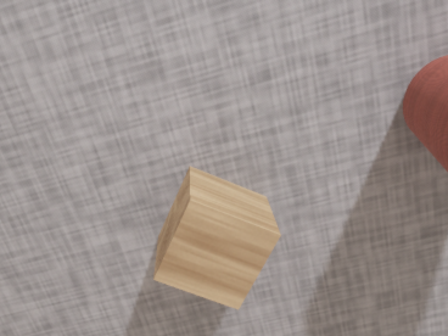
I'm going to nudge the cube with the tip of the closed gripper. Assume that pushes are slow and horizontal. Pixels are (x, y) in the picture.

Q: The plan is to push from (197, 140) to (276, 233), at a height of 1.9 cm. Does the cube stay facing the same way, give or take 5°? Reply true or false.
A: false
